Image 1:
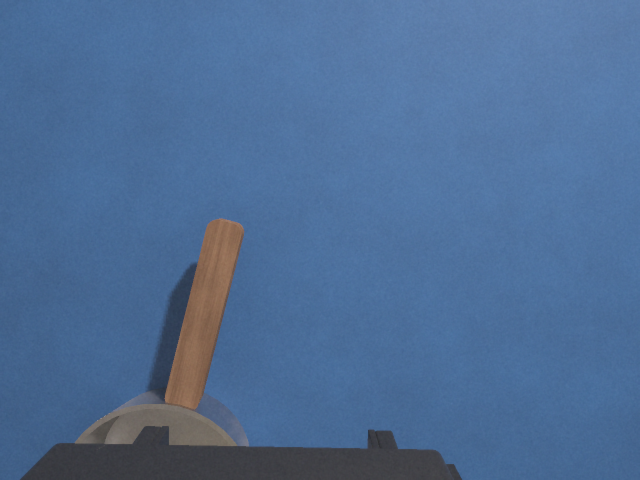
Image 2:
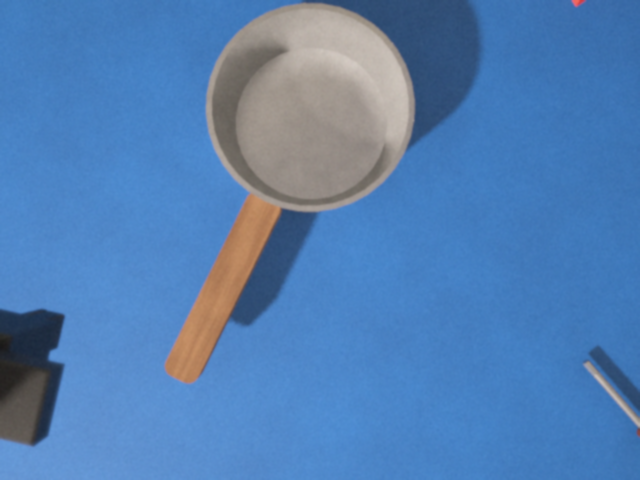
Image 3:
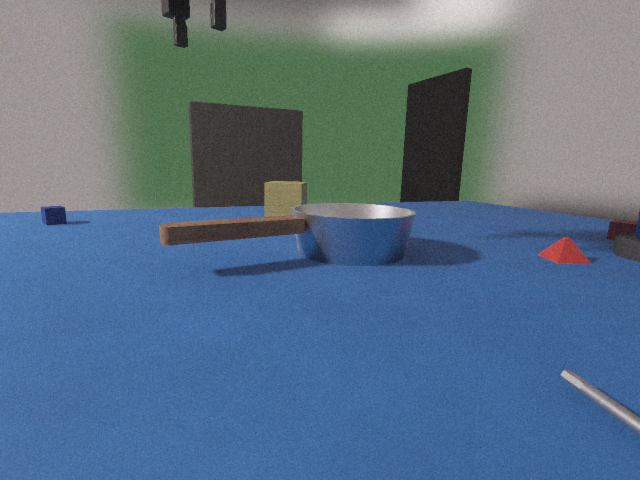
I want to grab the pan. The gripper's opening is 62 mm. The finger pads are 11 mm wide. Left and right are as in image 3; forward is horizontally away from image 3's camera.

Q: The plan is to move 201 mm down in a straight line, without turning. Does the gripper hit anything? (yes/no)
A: yes
